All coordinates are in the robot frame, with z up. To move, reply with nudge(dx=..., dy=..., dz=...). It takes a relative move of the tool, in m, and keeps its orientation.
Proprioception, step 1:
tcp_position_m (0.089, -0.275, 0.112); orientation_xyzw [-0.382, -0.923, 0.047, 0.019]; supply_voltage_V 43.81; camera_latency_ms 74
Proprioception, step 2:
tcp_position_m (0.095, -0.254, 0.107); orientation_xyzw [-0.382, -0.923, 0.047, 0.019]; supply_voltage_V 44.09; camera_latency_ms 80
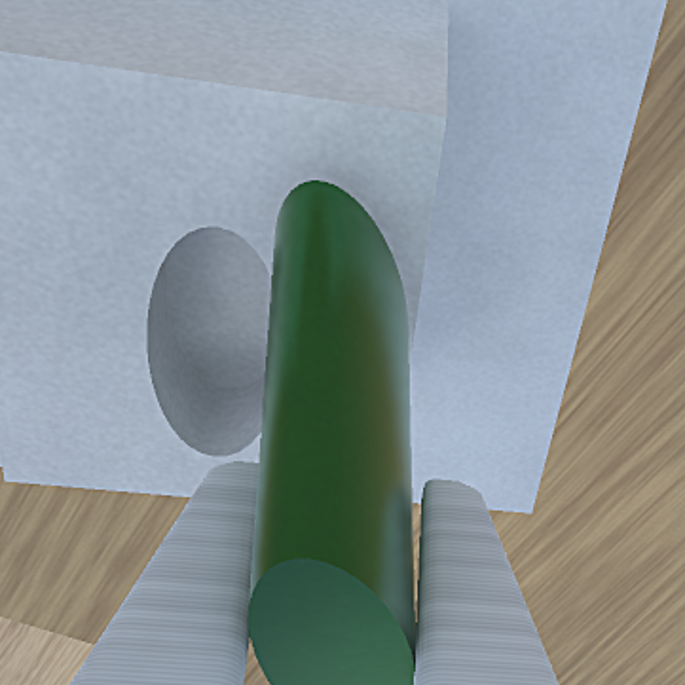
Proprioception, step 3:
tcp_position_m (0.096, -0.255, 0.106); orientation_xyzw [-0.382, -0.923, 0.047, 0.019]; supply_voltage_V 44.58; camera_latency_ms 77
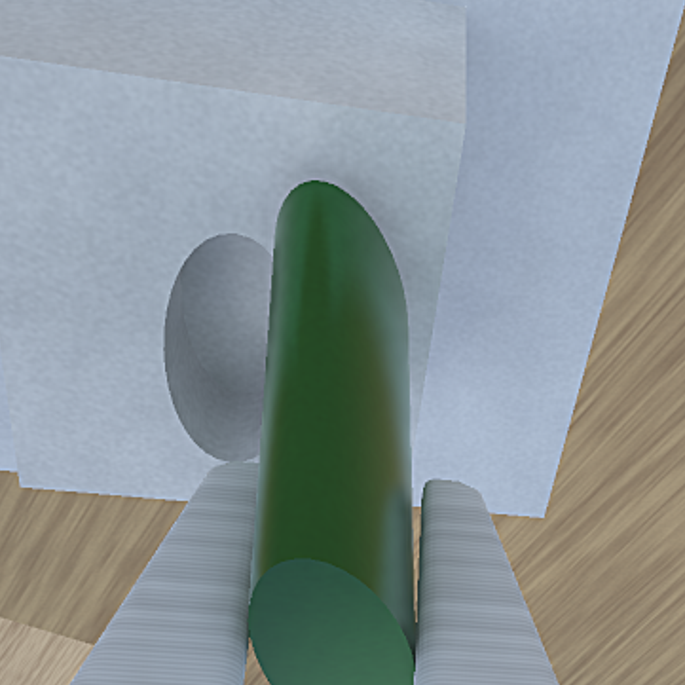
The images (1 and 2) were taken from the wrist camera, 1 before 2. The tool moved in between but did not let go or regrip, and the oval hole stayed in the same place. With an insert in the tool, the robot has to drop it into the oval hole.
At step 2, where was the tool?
(0.095, -0.254, 0.107)
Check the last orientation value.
[-0.382, -0.923, 0.047, 0.019]
